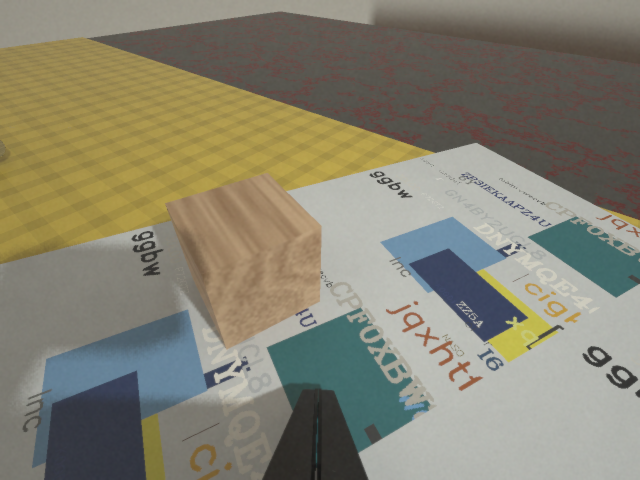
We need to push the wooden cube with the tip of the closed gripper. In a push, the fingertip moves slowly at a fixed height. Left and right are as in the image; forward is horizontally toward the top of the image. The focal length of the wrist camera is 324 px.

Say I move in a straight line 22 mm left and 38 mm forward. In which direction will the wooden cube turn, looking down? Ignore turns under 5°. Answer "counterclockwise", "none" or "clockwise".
none
